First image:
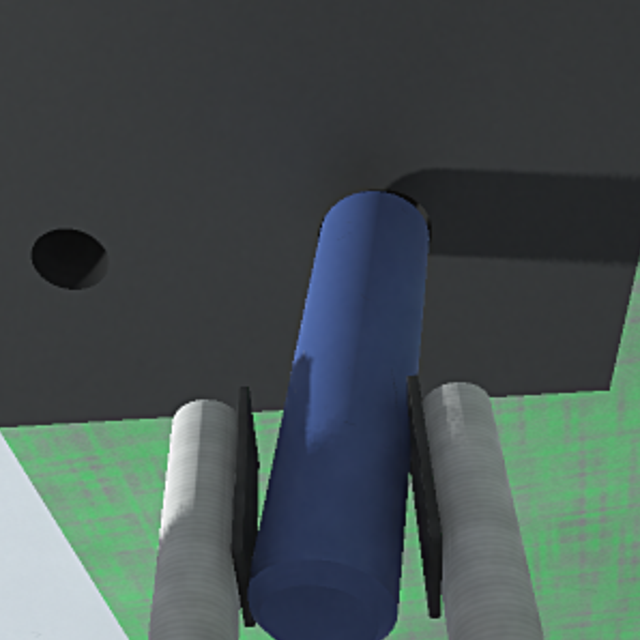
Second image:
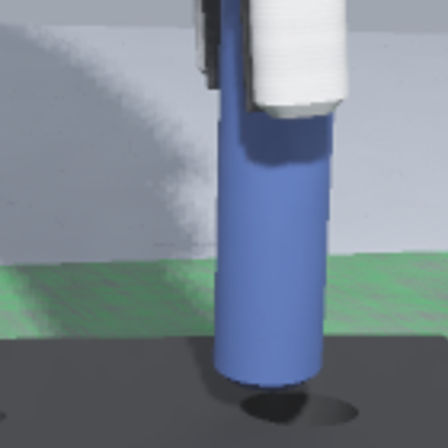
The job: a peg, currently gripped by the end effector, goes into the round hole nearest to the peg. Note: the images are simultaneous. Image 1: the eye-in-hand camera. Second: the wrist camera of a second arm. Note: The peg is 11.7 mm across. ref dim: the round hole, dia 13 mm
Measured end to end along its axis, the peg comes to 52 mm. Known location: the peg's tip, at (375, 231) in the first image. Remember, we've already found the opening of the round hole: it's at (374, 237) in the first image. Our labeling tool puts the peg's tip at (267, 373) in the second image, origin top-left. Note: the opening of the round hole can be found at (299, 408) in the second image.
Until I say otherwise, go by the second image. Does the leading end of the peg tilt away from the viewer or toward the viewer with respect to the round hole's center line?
Away
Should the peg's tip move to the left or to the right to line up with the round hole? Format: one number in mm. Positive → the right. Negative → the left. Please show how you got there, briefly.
Leading end at (267, 373), round hole at (299, 408)
Gap along the axis ≈ 4.1 mm
Pushed straight in, it lands at (264, 409)
Its miss has a component of 34.2 px to the left
Scale that way ≈ 9.16 px/mm
Offset = 34.2 / 9.16 = 3.7 mm
So: +3.7
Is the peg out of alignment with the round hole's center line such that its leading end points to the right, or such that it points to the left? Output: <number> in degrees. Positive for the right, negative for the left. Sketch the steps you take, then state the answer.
Leading end at (267, 373)
20 mm back along its center line: (273, 197)
If it were straight, that would be at (279, 189)
The difference has a component of 5.2 px to the left
At about 9.59 px/mm, that's 5.2 / 9.59 = 0.5 mm
Its rear end leans asin(0.5 / 20) = 1° that way, so its leading end points to the right
So: +1
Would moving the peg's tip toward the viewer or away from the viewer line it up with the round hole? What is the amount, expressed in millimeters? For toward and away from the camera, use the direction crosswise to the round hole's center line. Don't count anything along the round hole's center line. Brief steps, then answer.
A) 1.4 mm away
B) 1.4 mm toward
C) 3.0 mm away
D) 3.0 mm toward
The second image: leading end at (267, 373), round hole at (299, 408)
The first image: leading end at (375, 231), round hole at (374, 237)
Let g be the gap along the axis, d the offset away from the second image's camera, and s the offset to the right in the second image
s ≈ -3.7 mm
In the second image it looks 3.6 mm out along the axis: 0.96 g + 0.28 d = 3.6
In the first image it looks 0.1 mm across the axis (right is positive): 0.93 d - 0.37 s = 0.1
Solving: g = 4.1 mm, d = -1.4 mm
So: A
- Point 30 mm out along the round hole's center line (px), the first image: (395, 432)
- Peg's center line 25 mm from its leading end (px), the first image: (353, 383)
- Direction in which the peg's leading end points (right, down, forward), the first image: [0.17, -0.71, 0.69]
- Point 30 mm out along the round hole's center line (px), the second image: (318, 133)
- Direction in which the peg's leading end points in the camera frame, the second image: [-0.03, 0.87, 0.50]
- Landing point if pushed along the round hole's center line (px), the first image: (372, 208)
